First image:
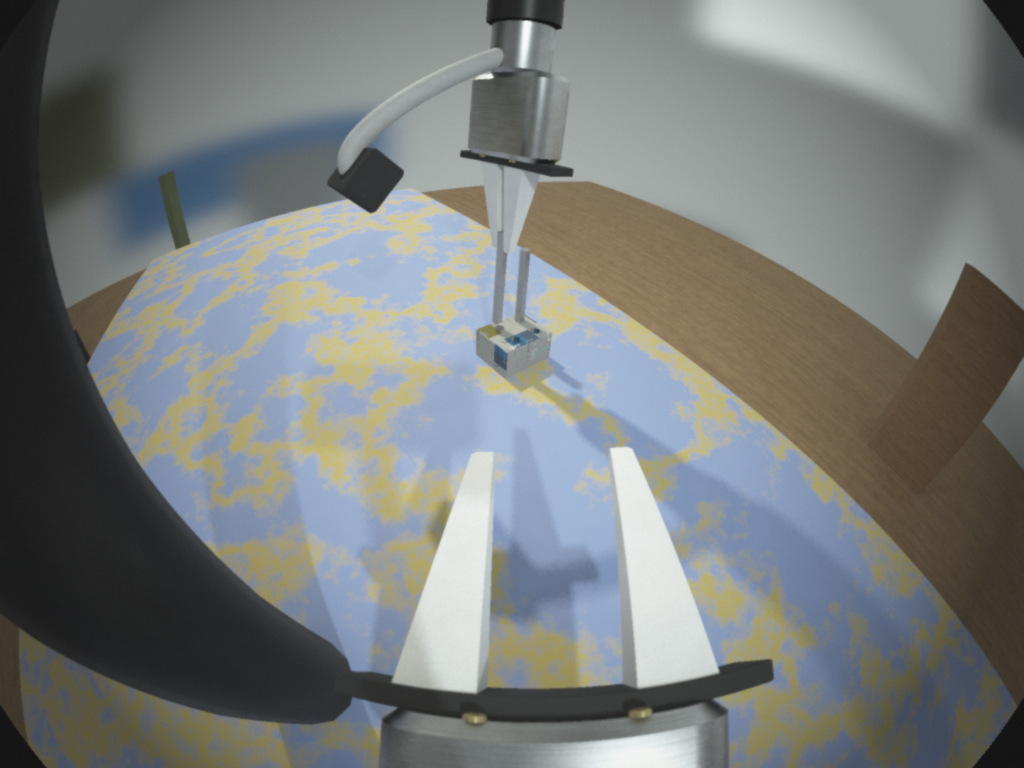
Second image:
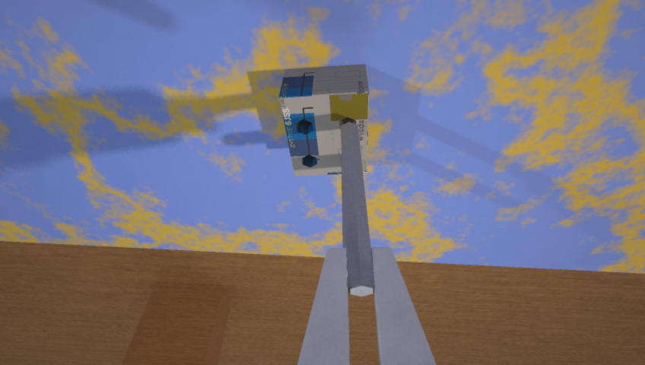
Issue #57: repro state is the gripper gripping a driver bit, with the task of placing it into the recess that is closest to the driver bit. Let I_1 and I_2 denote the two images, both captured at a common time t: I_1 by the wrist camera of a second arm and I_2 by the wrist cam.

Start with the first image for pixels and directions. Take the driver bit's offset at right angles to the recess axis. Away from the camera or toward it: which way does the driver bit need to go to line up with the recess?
away
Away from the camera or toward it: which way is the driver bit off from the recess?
toward
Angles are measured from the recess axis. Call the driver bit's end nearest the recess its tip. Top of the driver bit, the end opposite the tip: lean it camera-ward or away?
Camera-ward
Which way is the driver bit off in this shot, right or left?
It's off to the left.
